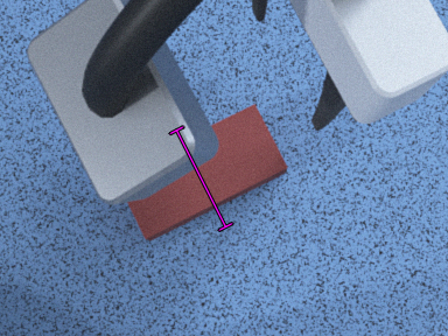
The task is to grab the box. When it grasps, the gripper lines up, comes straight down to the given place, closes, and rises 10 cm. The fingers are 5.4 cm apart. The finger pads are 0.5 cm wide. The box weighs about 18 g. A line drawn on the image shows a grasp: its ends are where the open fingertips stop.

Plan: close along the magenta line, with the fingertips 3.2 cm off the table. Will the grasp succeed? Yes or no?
No
